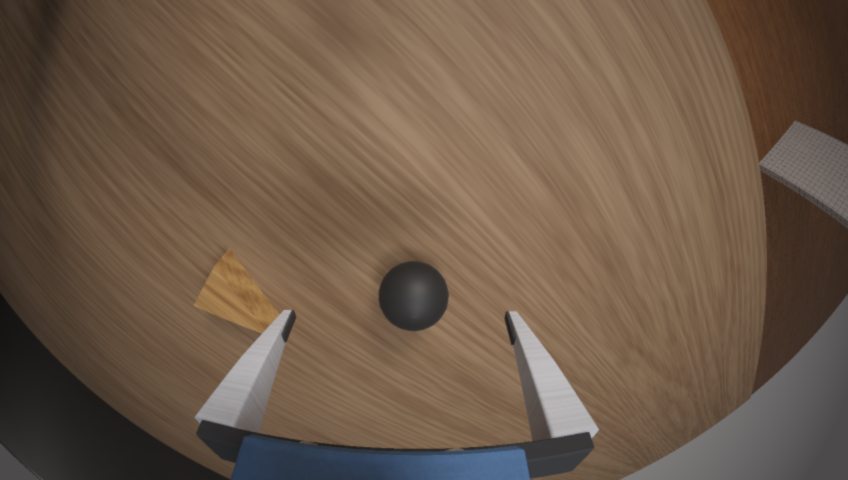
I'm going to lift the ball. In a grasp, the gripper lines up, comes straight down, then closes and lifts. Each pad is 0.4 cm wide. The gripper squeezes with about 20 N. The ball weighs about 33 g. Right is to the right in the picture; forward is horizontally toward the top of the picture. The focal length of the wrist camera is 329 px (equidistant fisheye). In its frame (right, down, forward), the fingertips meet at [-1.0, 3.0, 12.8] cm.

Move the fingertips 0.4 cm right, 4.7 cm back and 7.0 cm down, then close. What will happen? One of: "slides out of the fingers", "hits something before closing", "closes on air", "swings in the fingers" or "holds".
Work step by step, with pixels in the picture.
Open fingertips: [347, 293] and [478, 293]
Their height above the table: 2.9 cm
Way in: clear.
The fingers overlap it by 1.8 cm from their tips.
Width at the pads: 4.4 cm
Once gripped, the pads press on it about 15° from head-on.
Weight: about 33 g
Center of mass: [413, 296], 0.6 cm horizontally from the middle of where it's gripped
The pads can hold that.
Answer: holds
